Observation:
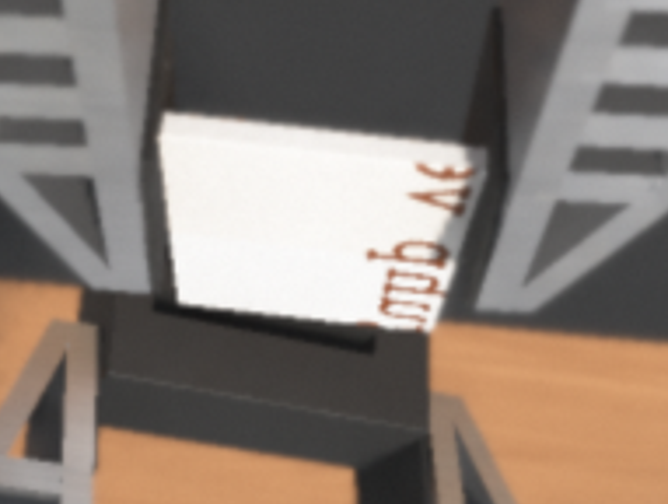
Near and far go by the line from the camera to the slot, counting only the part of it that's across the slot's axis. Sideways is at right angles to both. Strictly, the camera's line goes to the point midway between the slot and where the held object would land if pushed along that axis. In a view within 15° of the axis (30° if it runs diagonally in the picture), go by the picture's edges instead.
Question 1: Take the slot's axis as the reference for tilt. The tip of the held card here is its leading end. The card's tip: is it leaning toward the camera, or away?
away
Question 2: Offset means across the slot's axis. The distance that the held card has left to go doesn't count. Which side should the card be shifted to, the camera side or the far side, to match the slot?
The far side, 1.6 mm.
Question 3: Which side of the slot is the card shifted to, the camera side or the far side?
The camera side, 1.6 mm.
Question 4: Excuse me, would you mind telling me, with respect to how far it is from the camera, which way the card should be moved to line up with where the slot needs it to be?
Farther from the camera
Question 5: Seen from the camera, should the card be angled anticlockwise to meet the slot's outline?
Yes
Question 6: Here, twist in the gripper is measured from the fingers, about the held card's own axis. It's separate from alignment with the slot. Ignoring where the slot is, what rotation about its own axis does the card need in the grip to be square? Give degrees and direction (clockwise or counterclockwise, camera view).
4° counterclockwise
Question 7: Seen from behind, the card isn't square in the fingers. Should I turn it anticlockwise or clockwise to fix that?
anticlockwise
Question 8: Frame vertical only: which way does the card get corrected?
Toward the top
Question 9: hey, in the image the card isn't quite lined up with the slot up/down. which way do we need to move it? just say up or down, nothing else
up
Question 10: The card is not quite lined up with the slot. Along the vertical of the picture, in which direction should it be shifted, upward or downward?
Upward
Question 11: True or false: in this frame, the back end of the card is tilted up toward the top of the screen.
True
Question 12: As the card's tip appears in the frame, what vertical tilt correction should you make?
Tip tilted up
